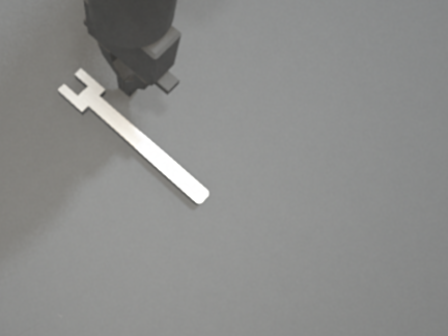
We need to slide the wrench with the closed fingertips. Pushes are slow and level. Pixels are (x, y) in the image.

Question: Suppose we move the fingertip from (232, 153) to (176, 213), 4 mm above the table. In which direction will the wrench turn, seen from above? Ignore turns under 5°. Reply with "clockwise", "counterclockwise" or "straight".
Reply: clockwise
